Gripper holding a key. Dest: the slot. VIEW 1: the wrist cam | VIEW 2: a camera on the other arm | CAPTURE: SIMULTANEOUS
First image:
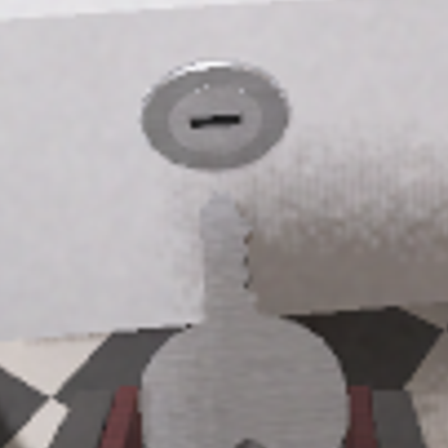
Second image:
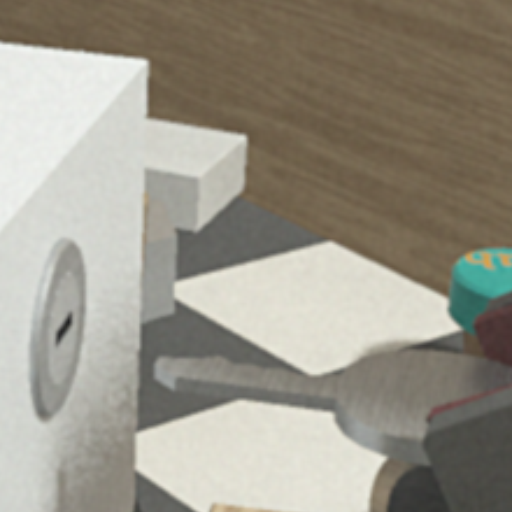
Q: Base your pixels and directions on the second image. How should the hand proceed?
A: Move the key 3.0 mm toward the top of the picture and 1.6 mm nearer to the camera. Then guide it straight in.
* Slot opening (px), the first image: (215, 121)
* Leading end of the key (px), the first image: (223, 196)
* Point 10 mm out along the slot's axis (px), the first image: (220, 172)
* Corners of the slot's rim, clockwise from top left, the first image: (189, 117), (241, 113), (242, 124), (190, 128)
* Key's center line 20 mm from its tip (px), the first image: (235, 313)
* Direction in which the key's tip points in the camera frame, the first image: [-0.11, -0.76, 0.64]
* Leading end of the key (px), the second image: (156, 367)
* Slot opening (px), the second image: (63, 328)
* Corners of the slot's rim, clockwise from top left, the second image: (72, 308), (72, 324), (54, 349), (54, 333)
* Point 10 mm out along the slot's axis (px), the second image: (146, 340)
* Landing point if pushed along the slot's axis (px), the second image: (63, 354)
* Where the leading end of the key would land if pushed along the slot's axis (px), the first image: (218, 138)
